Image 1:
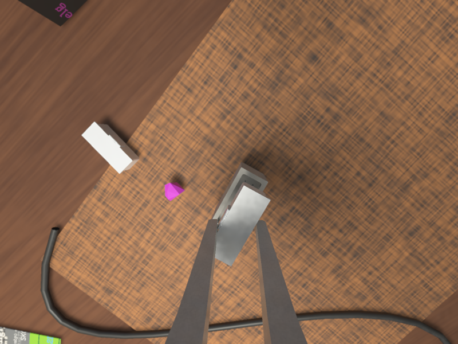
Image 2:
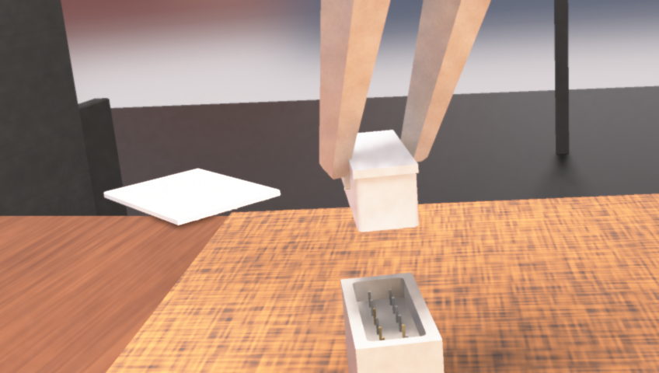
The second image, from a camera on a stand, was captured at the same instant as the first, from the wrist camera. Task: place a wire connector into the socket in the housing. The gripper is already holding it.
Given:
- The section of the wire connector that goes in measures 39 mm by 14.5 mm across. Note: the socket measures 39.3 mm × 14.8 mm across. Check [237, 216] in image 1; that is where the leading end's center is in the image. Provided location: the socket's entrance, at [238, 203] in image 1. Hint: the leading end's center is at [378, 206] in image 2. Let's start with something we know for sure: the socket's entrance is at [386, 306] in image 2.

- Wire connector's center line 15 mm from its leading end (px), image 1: [237, 226]
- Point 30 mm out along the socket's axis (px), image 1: [237, 218]
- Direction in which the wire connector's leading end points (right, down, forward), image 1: [0.04, -0.15, 0.99]
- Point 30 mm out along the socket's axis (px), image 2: [378, 198]
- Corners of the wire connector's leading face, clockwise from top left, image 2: [344, 189], [395, 184], [419, 227], [358, 233]
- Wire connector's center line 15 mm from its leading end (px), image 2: [374, 150]
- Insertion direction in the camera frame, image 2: [0.08, 0.96, 0.27]
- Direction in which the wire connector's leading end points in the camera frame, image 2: [0.08, 0.96, 0.27]
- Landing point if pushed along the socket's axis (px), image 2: [385, 306]
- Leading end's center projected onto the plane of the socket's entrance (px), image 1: [238, 202]
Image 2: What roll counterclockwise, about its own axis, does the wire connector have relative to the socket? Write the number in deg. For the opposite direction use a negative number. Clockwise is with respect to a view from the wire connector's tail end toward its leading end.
0
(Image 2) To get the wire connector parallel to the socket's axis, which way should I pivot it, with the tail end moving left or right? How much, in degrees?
0 degrees
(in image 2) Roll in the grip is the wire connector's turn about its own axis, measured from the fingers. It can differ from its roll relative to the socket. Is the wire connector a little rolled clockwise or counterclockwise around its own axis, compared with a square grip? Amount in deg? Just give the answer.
Clockwise, 27 degrees
